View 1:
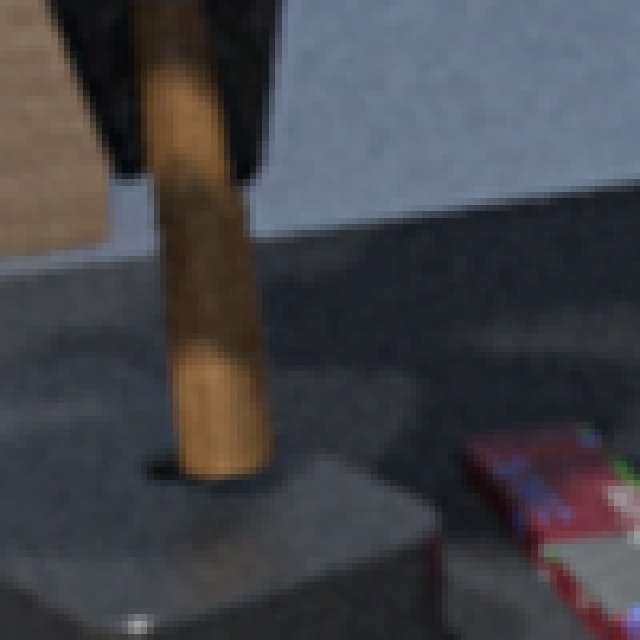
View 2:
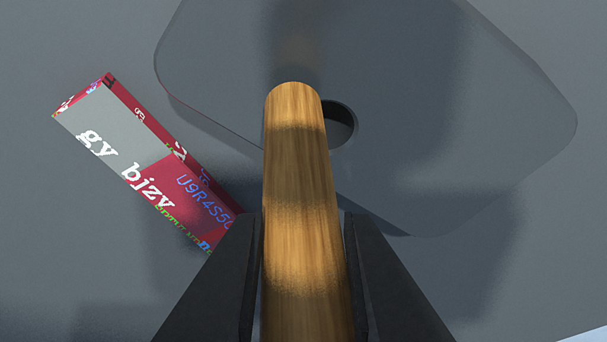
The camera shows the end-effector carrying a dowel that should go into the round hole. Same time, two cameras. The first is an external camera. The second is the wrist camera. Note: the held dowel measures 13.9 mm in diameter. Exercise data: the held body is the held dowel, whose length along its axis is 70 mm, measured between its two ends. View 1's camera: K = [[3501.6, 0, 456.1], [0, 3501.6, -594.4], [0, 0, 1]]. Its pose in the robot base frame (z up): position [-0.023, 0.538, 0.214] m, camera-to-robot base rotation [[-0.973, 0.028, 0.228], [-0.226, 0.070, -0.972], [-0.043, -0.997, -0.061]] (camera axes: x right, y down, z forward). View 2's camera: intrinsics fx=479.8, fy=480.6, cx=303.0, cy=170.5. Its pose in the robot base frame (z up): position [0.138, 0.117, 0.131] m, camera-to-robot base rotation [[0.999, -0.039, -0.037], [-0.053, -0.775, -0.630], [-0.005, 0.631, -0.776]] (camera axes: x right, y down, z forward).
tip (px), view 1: [228, 457]
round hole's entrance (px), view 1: [200, 463]
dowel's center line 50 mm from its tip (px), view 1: [191, 125]
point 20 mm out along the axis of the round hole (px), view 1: [193, 333]
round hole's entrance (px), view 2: [324, 129]
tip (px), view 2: [292, 107]
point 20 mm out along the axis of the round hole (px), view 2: [327, 177]
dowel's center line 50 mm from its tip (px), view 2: [303, 263]
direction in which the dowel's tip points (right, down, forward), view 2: [-0.05, -0.61, 0.79]
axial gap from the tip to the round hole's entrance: 5 mm
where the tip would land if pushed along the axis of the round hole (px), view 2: [293, 97]
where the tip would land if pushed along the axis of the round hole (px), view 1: [230, 490]

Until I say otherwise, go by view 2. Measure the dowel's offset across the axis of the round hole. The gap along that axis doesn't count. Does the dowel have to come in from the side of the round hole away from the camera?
No

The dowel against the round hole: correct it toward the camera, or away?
away

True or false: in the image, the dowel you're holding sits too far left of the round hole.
True

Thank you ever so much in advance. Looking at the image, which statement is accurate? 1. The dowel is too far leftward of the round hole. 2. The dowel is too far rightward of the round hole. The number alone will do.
1

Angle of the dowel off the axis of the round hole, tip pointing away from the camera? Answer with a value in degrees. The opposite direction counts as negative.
1

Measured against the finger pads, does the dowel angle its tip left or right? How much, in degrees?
left, 3°

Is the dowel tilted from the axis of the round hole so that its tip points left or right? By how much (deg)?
left, 3°
